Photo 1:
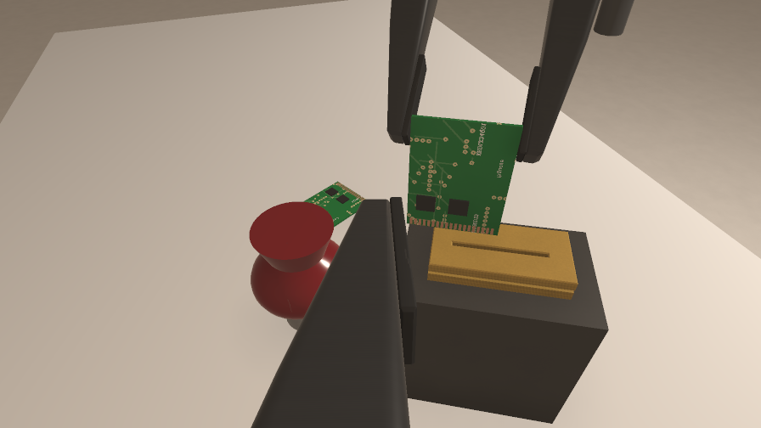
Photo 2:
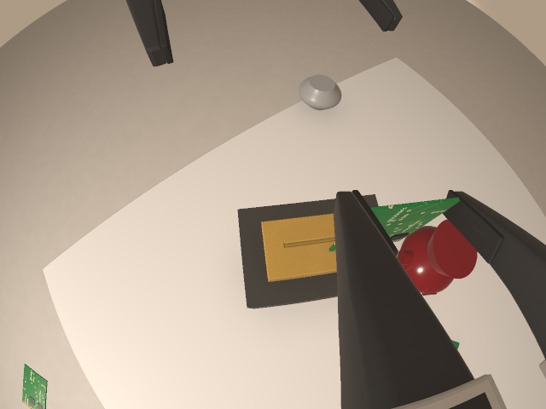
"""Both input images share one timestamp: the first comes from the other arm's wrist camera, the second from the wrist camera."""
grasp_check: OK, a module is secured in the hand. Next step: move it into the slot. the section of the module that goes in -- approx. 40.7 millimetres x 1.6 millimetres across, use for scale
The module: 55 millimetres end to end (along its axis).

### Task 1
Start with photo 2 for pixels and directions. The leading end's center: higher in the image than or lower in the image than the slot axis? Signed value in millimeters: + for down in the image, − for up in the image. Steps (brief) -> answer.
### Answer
Leading end at (365, 245), slot at (323, 239)
Gap along the axis ≈ 2.4 mm
Pushed straight in, it lands at (364, 246)
Its miss has a component of 7.6 px down in the image
Scale that way ≈ 1.84 px/mm
Offset = 7.6 / 1.84 = 4.1 mm
Answer: 4.1
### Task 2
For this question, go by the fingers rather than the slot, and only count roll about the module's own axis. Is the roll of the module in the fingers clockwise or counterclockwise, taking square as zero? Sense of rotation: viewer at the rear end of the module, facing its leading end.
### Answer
Counterclockwise
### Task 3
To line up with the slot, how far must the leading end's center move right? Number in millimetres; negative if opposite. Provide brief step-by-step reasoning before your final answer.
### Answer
Leading end at (365, 245), slot at (323, 239)
Gap along the axis ≈ 2.4 mm
Pushed straight in, it lands at (364, 246)
Its miss has a component of 40.0 px right
Scale that way ≈ 1.8 px/mm
Offset = 40.0 / 1.8 = 22.2 mm
Answer: -22.2
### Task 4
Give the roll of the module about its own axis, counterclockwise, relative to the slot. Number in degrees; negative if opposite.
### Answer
-1
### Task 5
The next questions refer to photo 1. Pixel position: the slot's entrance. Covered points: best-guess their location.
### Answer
(499, 249)
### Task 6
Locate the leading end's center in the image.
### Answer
(451, 228)
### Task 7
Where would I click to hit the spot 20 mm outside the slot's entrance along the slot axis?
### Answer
(508, 214)
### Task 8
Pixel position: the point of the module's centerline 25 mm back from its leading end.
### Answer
(457, 184)
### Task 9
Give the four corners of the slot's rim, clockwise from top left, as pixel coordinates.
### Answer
(452, 241), (548, 253), (548, 256), (452, 244)
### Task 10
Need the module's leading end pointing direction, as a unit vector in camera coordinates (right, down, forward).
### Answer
[0.01, 0.75, 0.67]
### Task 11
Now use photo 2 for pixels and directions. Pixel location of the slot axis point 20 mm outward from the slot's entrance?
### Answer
(332, 228)
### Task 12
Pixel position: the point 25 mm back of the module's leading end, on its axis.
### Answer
(385, 230)
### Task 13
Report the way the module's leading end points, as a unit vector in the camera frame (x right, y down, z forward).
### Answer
[-0.01, 0.40, 0.92]
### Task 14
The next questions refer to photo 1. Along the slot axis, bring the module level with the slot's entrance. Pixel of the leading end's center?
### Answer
(450, 232)
